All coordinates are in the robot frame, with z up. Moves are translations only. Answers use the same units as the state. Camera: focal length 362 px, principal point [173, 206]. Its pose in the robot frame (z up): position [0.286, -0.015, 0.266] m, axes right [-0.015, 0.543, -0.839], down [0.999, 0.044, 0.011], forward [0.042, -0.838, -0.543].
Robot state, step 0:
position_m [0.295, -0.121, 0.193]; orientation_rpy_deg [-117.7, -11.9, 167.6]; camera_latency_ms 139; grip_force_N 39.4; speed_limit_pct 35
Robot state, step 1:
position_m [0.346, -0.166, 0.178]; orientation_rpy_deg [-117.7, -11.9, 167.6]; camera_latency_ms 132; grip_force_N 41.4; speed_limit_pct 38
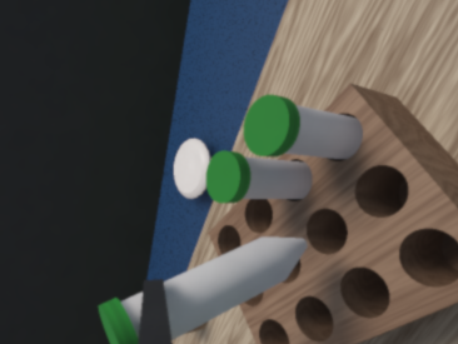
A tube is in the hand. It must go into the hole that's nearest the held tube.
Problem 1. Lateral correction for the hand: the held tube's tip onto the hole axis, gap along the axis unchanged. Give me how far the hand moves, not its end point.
[-0.005, -0.007, 0.000]
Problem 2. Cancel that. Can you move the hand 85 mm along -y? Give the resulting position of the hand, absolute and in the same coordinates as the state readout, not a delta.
[0.346, -0.251, 0.178]
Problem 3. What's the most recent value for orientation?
[-117.7, -11.9, 167.6]
